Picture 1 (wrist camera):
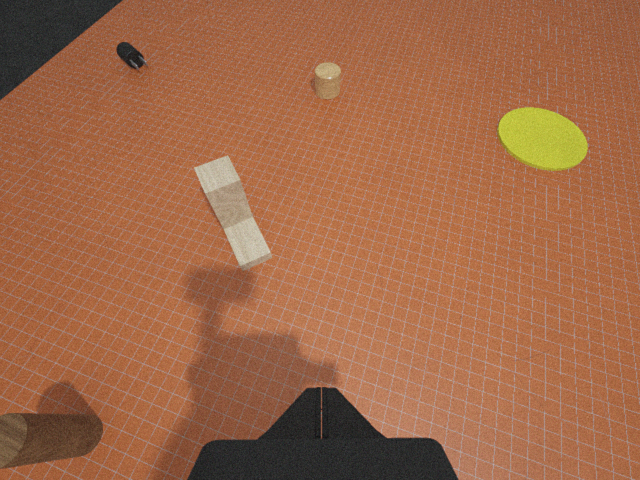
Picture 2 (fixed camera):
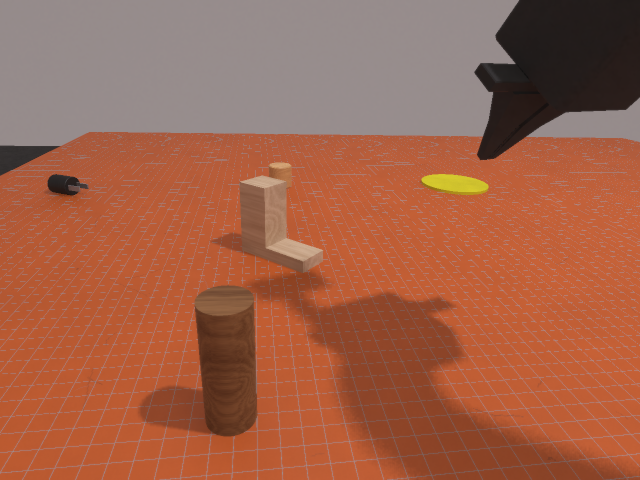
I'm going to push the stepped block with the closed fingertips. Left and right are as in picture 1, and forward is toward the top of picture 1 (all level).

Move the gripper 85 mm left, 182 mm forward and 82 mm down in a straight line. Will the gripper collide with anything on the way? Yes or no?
Yes
